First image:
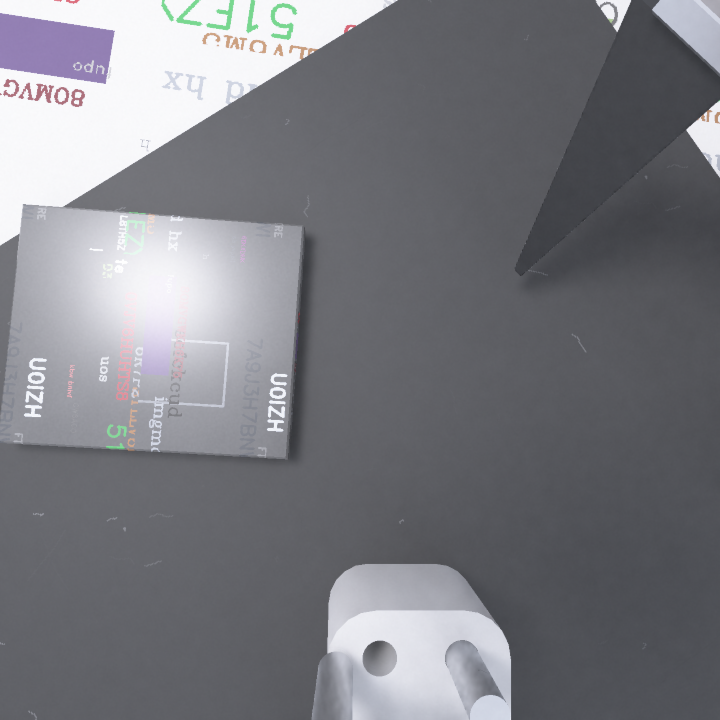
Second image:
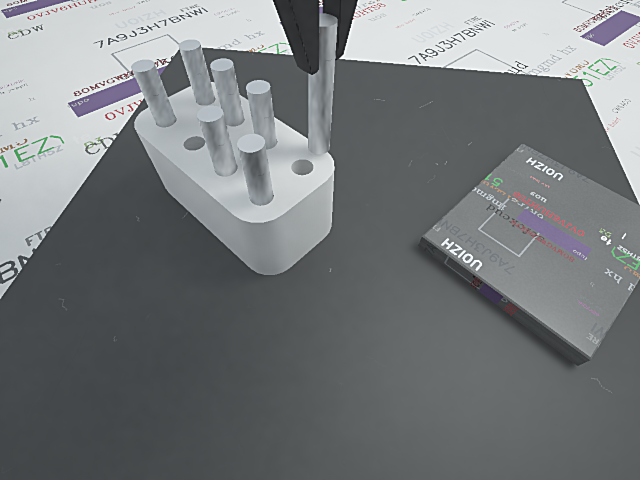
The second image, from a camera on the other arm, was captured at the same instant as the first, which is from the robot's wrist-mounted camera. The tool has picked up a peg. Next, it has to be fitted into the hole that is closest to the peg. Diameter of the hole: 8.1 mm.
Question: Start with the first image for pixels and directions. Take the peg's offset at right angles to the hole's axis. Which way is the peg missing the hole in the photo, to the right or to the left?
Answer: It's missing it to the left.
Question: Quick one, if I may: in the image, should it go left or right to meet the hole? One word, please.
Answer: right
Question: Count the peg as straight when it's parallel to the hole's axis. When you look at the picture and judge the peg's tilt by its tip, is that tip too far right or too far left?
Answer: The tip is too far right.
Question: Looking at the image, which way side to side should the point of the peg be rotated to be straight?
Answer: Left
